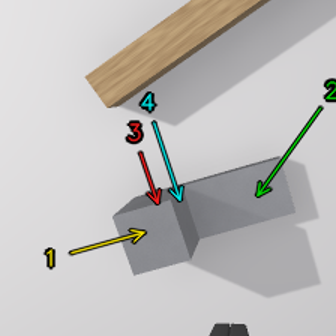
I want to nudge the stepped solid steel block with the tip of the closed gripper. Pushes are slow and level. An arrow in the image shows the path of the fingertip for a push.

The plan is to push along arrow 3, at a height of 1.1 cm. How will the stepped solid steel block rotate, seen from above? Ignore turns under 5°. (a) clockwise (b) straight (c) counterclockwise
c
